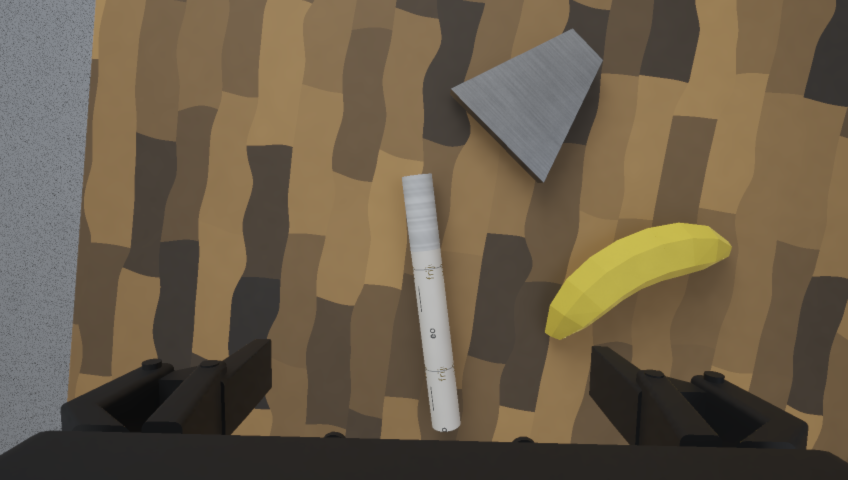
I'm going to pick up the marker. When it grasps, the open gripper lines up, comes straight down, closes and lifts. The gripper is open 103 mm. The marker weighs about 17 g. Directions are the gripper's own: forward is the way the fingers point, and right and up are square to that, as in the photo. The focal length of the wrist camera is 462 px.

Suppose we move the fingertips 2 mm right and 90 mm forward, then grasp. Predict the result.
The fingers miss it, and close on air.
